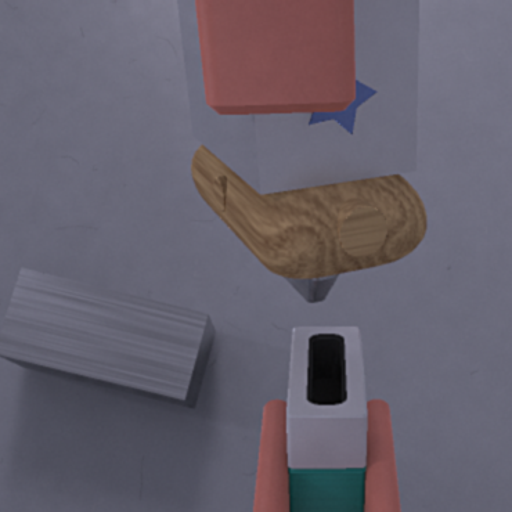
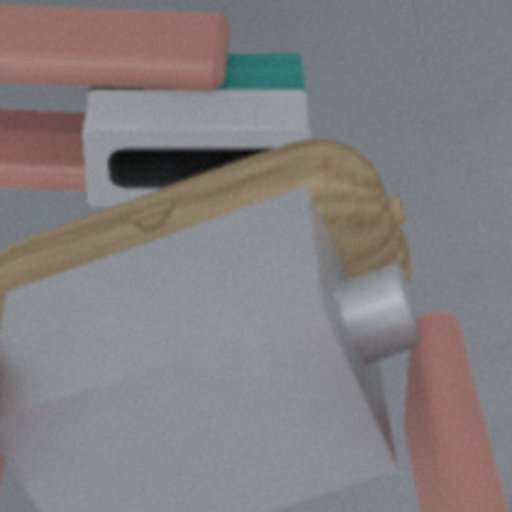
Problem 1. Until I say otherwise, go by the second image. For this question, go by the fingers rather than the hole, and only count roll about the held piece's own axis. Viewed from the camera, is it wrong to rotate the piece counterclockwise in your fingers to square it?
Yes

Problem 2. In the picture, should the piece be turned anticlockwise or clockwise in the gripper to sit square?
clockwise

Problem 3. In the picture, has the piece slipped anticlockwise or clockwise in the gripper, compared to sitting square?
anticlockwise

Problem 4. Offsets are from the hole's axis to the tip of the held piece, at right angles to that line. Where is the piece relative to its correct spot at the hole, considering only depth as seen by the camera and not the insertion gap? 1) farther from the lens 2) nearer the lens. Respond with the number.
2

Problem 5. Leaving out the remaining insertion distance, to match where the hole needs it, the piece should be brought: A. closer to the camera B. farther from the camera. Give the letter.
B

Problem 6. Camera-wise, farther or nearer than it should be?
Nearer

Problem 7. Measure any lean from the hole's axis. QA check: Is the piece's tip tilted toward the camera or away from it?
The tip is tilted 2° away from the camera.

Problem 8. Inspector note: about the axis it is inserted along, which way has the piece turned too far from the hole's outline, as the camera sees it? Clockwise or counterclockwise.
counterclockwise

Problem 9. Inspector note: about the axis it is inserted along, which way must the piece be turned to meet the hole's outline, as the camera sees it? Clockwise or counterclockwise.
clockwise

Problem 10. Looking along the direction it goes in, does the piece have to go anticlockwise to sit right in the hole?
No
